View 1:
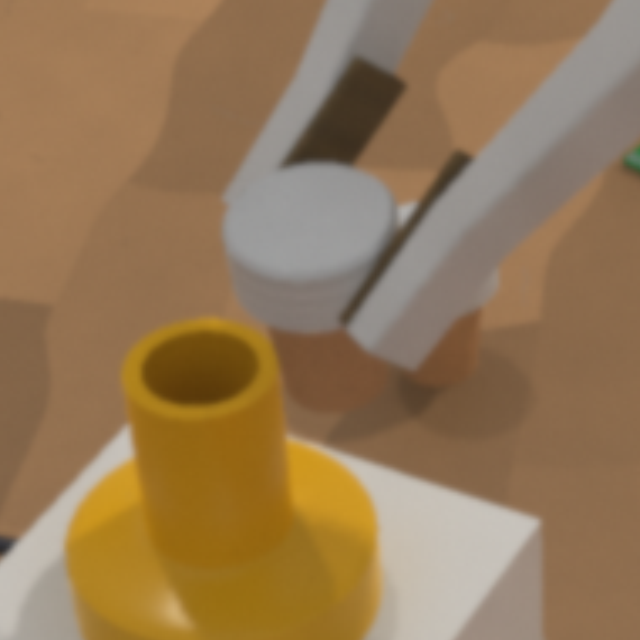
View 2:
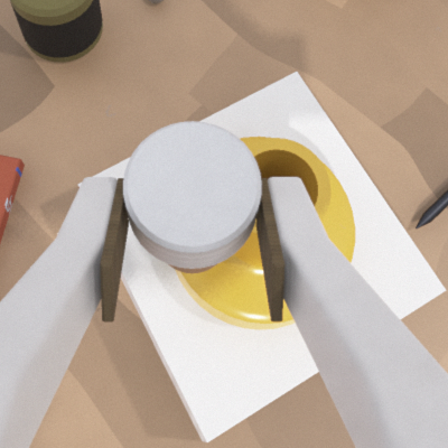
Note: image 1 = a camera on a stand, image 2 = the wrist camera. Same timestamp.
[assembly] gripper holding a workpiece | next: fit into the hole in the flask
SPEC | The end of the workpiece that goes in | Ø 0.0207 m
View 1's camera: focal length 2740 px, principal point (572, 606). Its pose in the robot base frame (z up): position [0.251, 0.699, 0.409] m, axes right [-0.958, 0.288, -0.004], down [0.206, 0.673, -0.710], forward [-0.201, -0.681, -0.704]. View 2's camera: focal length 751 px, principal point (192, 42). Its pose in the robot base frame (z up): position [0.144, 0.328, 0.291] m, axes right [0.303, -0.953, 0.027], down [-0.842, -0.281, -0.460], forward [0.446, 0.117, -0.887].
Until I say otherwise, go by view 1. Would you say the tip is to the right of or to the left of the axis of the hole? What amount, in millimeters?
23.6 mm right
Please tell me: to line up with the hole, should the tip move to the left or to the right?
Left
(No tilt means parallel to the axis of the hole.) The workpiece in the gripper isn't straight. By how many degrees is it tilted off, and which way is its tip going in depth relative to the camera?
3°, tip away from the camera
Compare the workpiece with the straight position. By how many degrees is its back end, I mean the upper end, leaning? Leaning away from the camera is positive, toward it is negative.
-3°
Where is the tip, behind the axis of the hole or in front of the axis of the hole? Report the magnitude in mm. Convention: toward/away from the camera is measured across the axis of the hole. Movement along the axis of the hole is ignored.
14.4 mm in front
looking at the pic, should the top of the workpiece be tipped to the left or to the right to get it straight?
right
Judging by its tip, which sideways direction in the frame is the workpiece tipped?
Right
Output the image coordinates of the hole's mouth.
(200, 367)
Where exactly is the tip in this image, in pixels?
(336, 376)
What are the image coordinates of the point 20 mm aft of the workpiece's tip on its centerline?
(322, 290)
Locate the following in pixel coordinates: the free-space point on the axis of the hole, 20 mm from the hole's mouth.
(188, 278)
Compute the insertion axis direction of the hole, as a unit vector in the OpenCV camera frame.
[0.00, 0.71, 0.70]
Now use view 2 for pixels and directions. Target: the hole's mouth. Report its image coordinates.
(278, 187)
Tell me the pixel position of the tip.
(192, 236)
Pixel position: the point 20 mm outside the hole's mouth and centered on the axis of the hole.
(289, 163)
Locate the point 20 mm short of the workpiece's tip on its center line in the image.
(192, 209)
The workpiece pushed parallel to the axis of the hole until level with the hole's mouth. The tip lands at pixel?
(191, 243)
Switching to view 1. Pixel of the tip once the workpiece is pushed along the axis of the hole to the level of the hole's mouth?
(339, 406)
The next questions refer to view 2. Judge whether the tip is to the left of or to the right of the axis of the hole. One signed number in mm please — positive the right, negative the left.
-17.5
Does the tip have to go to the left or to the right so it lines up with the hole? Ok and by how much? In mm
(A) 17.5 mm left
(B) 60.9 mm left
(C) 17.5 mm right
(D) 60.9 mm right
C
